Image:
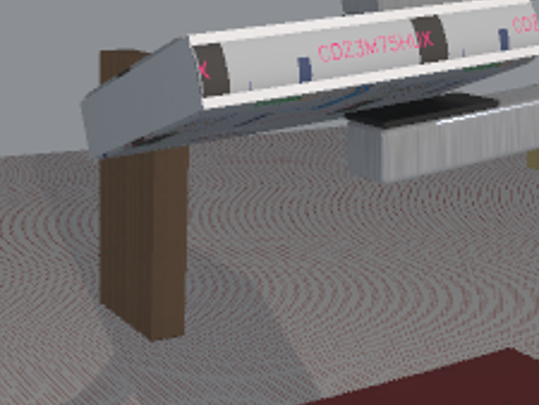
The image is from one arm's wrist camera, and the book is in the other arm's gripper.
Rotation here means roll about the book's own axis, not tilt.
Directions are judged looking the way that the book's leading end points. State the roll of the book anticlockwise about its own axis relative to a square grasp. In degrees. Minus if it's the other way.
-19

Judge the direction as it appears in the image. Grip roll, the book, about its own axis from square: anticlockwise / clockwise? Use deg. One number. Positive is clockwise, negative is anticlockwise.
-19

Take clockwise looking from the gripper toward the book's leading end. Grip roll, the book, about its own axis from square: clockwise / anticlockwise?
Clockwise
